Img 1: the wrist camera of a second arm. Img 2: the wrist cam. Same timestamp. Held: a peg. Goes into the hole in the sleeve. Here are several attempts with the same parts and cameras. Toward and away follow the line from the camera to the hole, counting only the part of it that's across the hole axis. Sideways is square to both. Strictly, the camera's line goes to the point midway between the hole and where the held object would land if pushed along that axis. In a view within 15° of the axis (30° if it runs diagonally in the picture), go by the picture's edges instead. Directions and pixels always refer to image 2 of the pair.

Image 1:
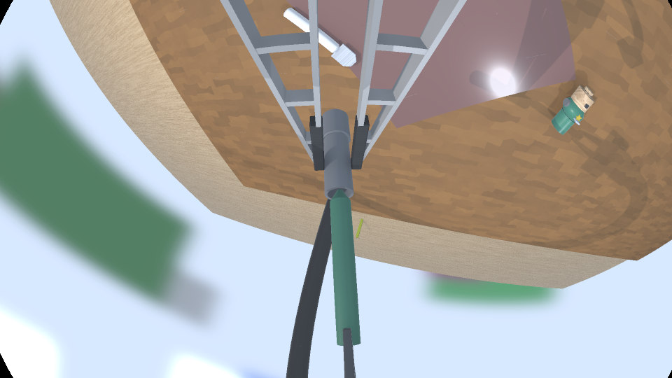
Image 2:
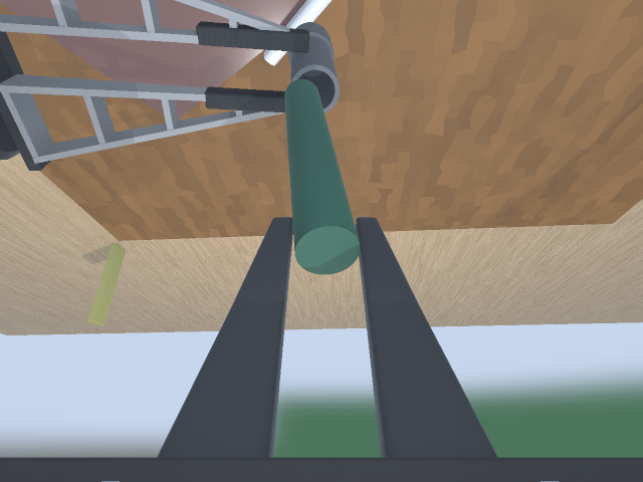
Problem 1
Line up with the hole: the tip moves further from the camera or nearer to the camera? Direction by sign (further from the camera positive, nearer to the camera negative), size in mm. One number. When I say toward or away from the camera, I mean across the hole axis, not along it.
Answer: 0.8
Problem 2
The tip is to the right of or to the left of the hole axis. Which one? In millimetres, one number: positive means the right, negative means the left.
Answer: -5.3
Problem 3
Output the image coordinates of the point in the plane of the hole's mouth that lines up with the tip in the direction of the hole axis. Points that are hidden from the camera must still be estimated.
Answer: (300, 89)
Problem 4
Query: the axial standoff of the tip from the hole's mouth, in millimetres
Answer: 0.2

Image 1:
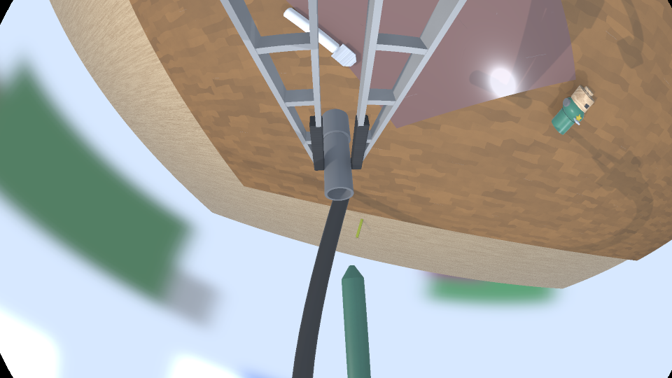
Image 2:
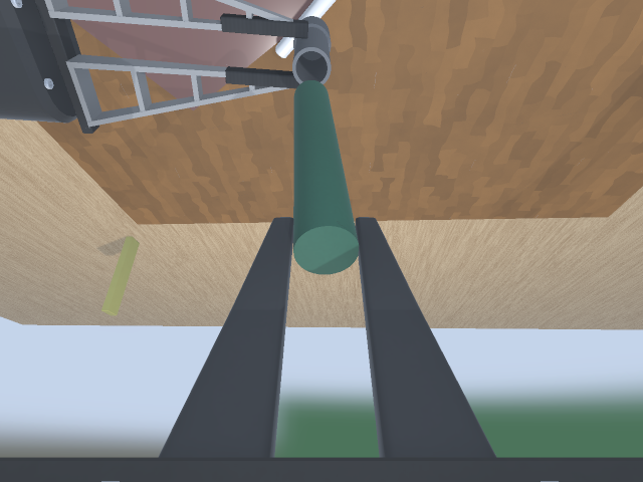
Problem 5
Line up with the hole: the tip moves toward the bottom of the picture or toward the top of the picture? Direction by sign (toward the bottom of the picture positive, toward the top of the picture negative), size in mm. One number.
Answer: 4.7
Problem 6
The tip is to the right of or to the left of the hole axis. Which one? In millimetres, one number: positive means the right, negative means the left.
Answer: 0.0
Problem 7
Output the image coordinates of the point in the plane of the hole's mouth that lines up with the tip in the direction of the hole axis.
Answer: (311, 57)
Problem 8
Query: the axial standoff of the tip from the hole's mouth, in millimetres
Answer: 45.7

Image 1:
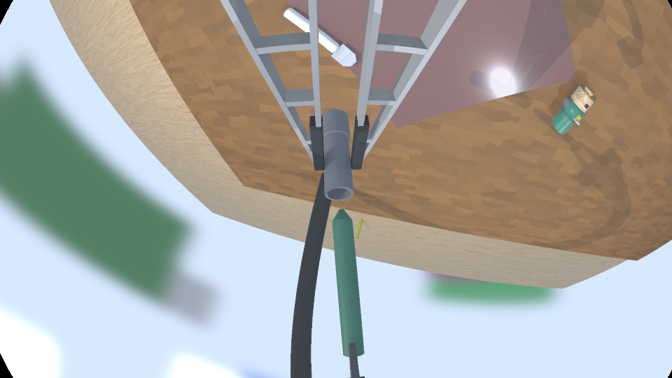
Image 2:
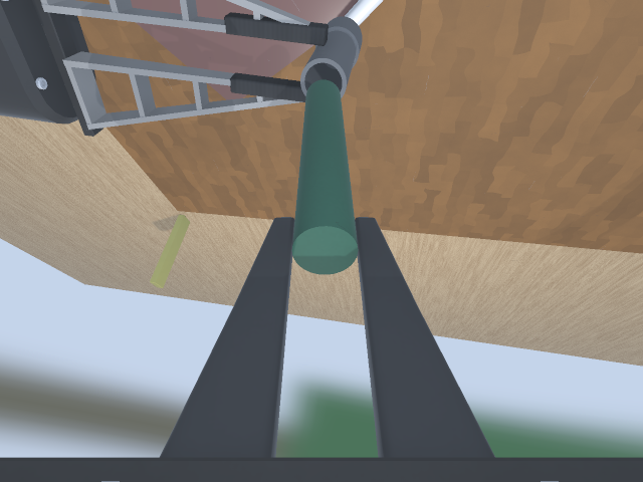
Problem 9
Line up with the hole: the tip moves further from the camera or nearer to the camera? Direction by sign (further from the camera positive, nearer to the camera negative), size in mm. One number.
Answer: 1.2
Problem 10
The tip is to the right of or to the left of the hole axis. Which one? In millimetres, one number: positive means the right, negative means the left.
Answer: 1.1
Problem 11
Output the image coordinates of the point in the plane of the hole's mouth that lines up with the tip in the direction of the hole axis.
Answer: (327, 81)
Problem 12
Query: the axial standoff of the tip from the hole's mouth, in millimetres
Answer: 10.1

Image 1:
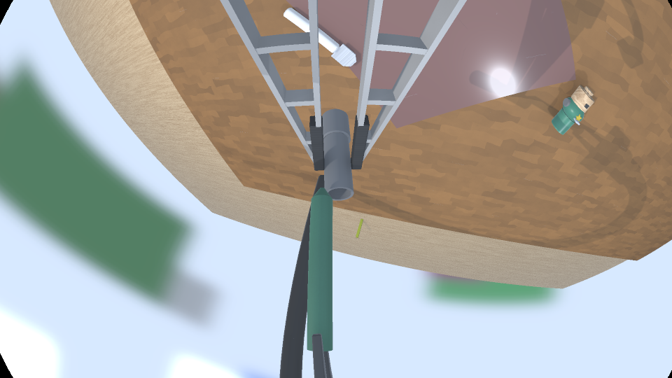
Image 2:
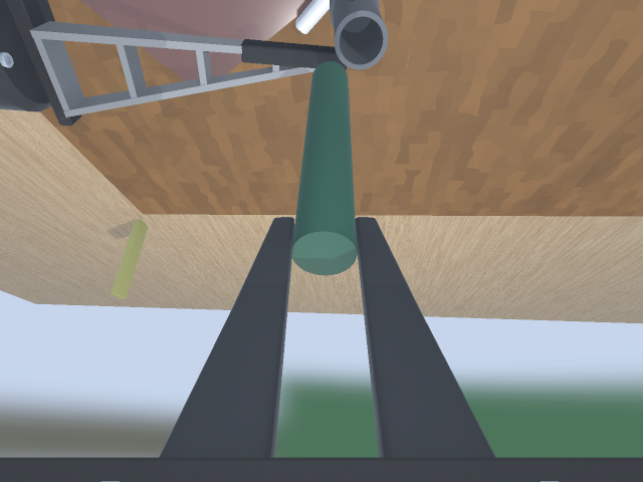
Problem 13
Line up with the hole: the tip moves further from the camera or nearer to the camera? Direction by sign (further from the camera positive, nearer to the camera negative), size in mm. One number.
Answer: -7.8
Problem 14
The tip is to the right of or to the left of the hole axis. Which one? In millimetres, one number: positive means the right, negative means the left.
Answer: -11.9
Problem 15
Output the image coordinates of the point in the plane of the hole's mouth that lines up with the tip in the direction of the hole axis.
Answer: (330, 70)
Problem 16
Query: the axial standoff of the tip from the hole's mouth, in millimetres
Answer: 1.2
